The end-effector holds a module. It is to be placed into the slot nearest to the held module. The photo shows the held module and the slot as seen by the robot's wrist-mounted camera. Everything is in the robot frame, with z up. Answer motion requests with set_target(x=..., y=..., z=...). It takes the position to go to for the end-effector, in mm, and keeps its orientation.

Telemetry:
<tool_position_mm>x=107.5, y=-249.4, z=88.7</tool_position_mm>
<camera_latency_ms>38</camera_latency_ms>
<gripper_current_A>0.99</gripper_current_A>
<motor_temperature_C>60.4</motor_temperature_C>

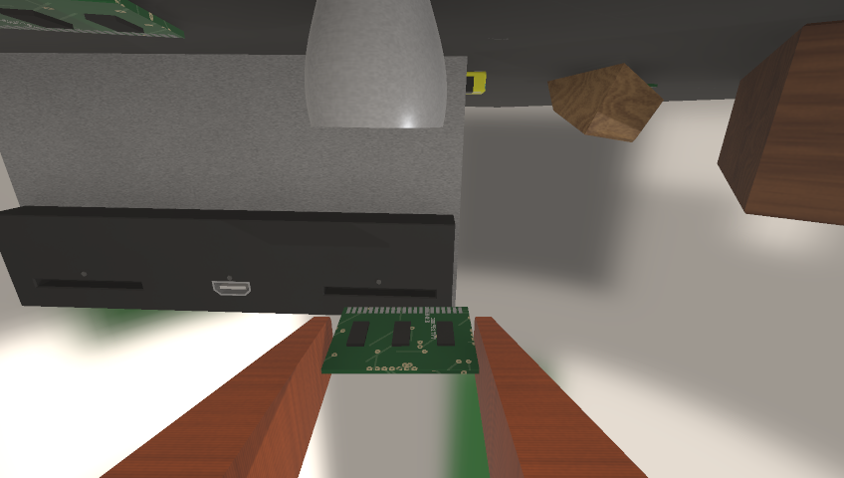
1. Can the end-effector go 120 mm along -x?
set_target(x=-12.5, y=-249.4, z=88.7)
